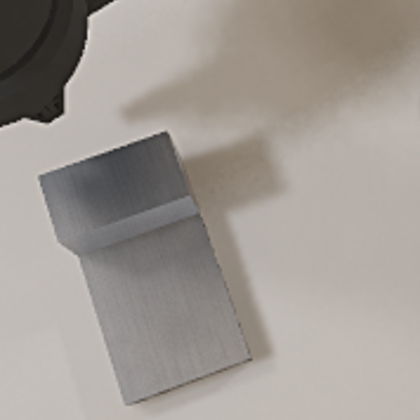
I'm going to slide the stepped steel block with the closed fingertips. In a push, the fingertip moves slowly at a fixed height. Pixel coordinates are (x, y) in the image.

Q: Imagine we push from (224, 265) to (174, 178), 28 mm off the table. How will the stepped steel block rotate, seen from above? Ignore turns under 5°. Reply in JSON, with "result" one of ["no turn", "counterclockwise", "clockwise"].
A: {"result": "counterclockwise"}
